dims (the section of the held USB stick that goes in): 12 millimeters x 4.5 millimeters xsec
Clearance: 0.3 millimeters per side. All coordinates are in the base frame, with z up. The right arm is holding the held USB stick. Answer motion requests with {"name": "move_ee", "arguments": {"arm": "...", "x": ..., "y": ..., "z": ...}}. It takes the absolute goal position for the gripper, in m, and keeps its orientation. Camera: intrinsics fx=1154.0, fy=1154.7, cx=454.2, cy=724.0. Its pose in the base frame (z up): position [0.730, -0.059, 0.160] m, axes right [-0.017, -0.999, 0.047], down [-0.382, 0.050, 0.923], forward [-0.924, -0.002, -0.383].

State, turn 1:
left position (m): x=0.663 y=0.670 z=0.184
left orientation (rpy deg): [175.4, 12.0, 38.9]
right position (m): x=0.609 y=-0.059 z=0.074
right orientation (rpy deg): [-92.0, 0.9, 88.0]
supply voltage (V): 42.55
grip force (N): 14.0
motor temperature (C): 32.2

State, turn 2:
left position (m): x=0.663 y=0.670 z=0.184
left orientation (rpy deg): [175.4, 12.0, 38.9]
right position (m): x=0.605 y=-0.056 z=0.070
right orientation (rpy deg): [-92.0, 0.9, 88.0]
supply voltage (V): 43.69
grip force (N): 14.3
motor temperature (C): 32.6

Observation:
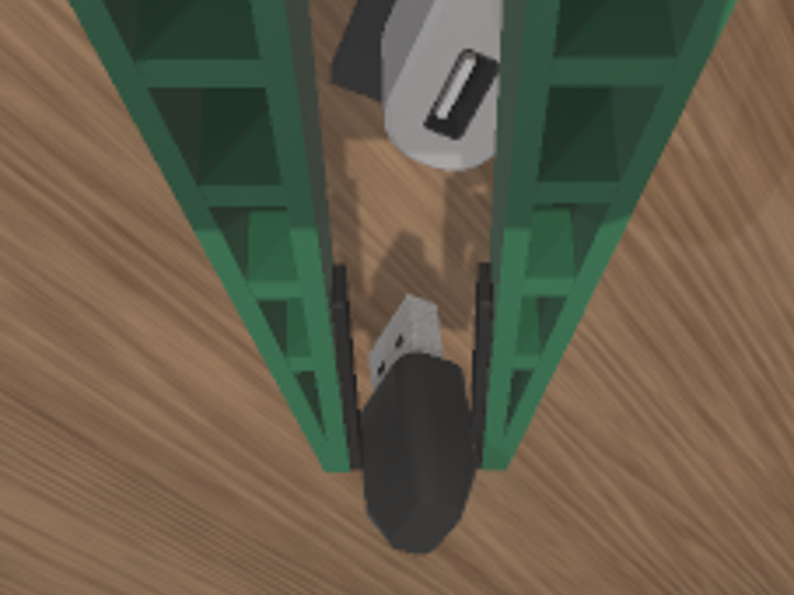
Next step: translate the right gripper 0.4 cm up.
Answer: {"name": "move_ee", "arguments": {"arm": "right", "x": 0.605, "y": -0.056, "z": 0.074}}
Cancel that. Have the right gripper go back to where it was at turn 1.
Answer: {"name": "move_ee", "arguments": {"arm": "right", "x": 0.609, "y": -0.059, "z": 0.074}}
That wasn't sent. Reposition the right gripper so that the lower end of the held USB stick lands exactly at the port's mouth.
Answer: {"name": "move_ee", "arguments": {"arm": "right", "x": 0.616, "y": -0.066, "z": 0.040}}
